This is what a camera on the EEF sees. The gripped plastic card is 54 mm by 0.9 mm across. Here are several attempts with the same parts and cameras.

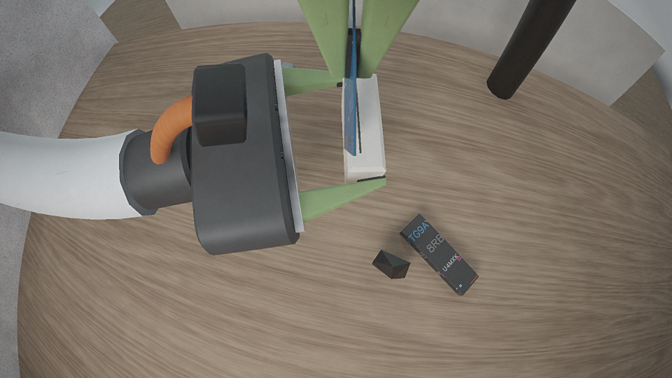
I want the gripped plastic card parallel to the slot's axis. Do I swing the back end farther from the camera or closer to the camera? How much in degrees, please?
Farther, 20°
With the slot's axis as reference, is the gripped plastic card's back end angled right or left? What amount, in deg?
Right, 2°
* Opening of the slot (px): [358, 113]
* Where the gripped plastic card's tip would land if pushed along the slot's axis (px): [344, 113]
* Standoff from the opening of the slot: 12.4 mm

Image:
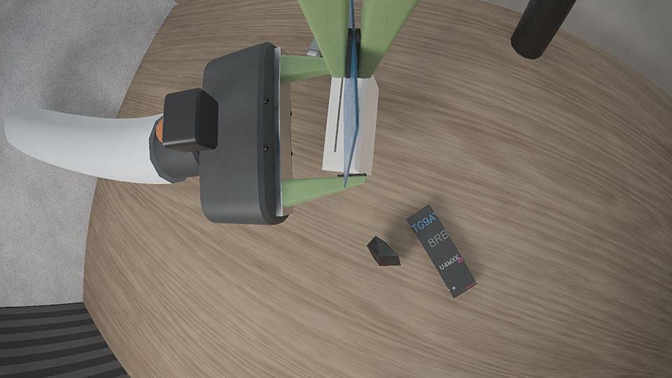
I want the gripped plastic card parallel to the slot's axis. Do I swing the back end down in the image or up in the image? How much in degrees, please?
Down, 11°
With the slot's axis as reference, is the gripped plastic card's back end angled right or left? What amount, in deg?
Right, 17°
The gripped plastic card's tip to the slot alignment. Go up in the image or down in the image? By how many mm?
Up, 22.5 mm
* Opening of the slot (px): [339, 110]
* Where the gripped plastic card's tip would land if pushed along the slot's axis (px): [347, 144]
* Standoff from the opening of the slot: 6.7 mm

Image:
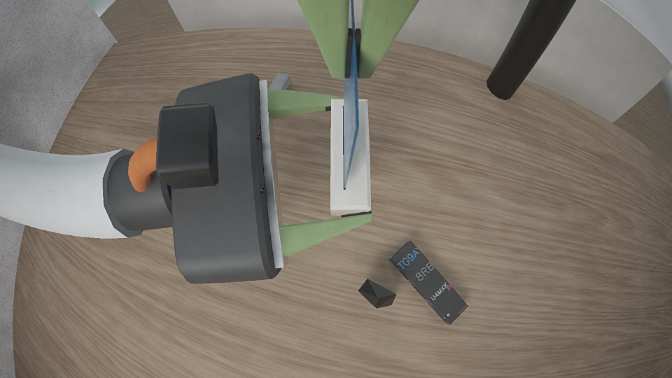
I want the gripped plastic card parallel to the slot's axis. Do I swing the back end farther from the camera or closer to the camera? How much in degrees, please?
0°
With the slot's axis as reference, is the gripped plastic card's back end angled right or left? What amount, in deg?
0°
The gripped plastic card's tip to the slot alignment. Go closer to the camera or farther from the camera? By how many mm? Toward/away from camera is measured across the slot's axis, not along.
0.0 mm
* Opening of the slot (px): [344, 145]
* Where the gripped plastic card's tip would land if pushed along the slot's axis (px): [344, 145]
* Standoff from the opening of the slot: 4.3 mm

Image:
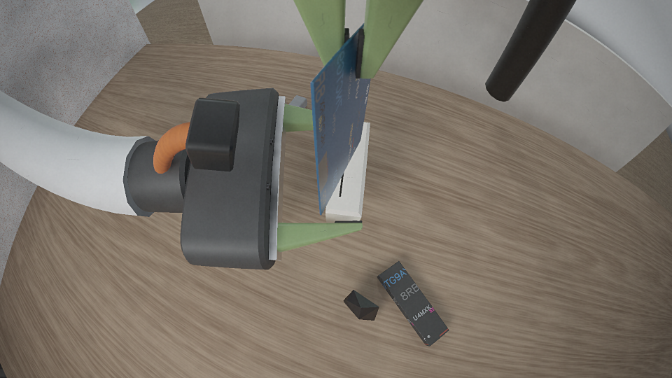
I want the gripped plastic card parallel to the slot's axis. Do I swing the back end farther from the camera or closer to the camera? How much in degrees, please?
Closer, 10°
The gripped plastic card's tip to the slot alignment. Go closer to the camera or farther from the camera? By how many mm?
Farther, 22.5 mm
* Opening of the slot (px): [344, 159]
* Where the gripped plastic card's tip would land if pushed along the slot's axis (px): [340, 189]
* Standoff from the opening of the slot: 29.3 mm

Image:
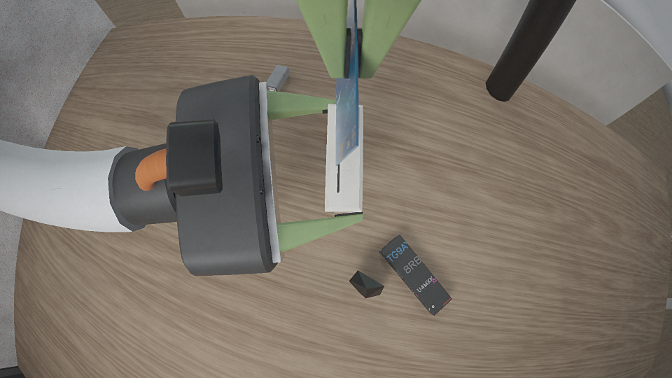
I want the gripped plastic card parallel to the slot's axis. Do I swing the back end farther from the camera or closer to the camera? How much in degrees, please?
Farther, 7°
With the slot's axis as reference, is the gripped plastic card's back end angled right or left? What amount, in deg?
Right, 3°
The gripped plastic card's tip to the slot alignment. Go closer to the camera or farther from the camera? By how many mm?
Closer, 14.1 mm
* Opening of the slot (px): [339, 150]
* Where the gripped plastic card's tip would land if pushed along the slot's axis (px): [335, 129]
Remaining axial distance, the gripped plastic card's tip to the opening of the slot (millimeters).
Can't tell exactly from nearly end-on: about 6 to 24 mm. A look from the side would settle it.
